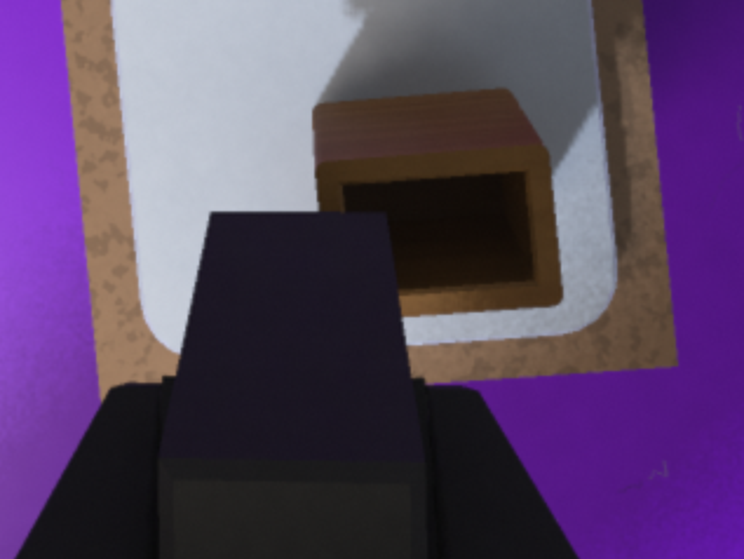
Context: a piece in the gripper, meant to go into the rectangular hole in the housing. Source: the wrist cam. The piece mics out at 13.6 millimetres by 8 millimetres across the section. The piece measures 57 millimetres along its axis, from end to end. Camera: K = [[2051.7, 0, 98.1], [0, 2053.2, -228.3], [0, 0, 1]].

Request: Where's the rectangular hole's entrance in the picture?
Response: (438, 233)

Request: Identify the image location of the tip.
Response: (298, 260)

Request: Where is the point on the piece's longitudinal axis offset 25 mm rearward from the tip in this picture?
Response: (296, 356)

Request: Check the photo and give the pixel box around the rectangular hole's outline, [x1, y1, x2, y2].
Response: [342, 171, 535, 295]

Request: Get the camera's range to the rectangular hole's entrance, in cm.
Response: 16.7 cm

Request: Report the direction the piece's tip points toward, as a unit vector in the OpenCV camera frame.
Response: [0.10, -0.02, 0.99]

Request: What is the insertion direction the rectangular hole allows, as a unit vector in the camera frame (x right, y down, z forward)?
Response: [0.10, -0.01, 1.00]

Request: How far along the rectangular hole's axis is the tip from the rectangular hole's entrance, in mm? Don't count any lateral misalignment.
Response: Can't tell exactly from nearly end-on: about 0 to 6 mm. A side view would help.

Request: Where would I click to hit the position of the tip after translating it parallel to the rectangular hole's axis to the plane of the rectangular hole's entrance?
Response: (298, 255)

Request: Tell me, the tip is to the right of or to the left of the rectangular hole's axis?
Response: Left

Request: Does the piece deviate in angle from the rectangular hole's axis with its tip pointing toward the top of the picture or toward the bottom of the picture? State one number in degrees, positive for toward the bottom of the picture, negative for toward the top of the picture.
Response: 0

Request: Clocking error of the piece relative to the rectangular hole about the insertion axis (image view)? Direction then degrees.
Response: CW 5 deg

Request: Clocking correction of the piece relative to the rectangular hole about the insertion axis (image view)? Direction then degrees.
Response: CCW 5 deg

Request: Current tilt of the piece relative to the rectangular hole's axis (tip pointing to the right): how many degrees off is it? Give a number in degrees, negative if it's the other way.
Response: 0

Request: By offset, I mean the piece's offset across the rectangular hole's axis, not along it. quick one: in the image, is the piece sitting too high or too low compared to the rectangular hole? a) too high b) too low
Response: b

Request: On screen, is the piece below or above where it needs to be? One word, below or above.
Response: below
